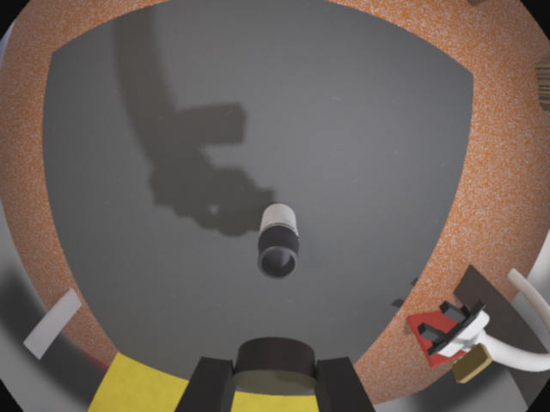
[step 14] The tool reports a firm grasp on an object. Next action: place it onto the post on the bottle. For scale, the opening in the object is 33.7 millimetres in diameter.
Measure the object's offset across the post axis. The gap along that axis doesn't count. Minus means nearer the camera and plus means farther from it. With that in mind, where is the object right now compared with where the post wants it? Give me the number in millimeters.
+3.3 mm
